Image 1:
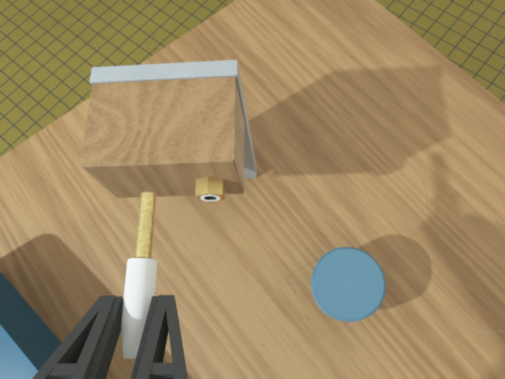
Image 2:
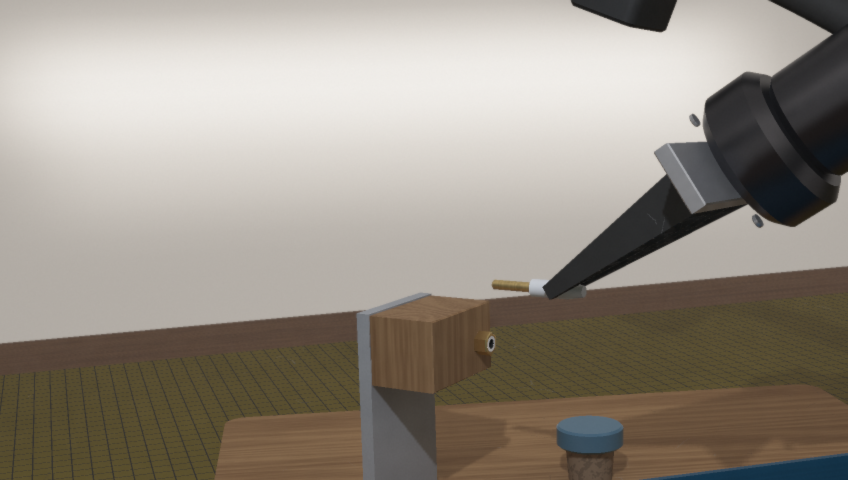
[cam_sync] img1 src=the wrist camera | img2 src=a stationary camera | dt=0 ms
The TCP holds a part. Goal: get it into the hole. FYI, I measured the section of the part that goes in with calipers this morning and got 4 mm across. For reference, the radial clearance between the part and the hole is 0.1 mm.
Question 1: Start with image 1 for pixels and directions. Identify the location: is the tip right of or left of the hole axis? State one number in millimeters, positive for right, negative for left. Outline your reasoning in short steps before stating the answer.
Tip at (148, 192), hole at (210, 198)
Gap along the axis ≈ 7.9 mm
Pushed straight in, it lands at (151, 165)
Its miss has a component of 60.3 px left
Scale that way ≈ 3.39 px/mm
Offset = 60.3 / 3.39 = 17.8 mm
Answer: -17.8

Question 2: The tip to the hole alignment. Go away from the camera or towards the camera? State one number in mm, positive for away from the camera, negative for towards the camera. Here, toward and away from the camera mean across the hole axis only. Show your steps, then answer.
Image 1: tip at (148, 192), hole at (210, 198)
Image 2: tip at (493, 284), hole at (491, 343)
Let g be the gap along the axis, d the offset away from image 1's camera, and s the offset to the right in image 1
s ≈ -17.8 mm
In image 1 it looks -1.0 mm out along the axis: 0.94 g + 0.33 d + 0.02 s = -1.0
In image 2 it looks -24.0 mm across the axis (down is positive): 1.0 d - 0.01 s = -24.0
Solving: g = 7.8 mm, d = -24.2 mm
Answer: 24.2
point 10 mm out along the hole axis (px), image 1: (209, 227)
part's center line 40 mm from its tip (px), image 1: (134, 356)
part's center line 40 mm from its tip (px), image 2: (583, 291)
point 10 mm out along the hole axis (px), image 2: (512, 346)
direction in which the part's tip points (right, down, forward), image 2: [-0.85, -0.05, 0.53]
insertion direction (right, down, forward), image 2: [-0.85, -0.05, 0.53]
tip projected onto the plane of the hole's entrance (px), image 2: (476, 283)
